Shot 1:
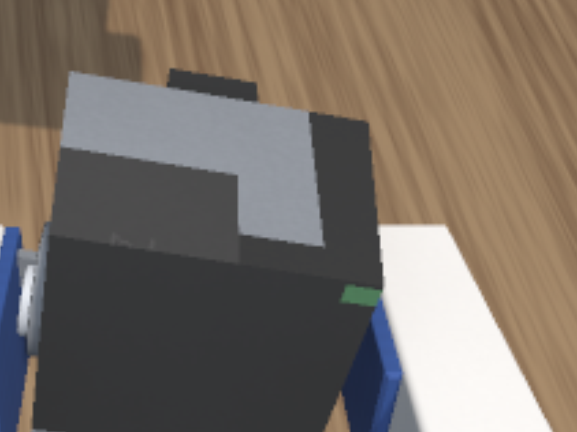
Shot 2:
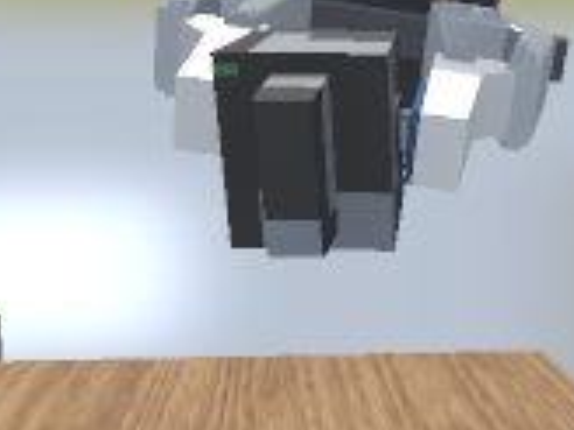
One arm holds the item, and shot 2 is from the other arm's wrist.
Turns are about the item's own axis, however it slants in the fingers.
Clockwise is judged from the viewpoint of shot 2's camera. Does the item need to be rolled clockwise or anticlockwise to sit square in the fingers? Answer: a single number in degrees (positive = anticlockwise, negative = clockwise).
-9.1
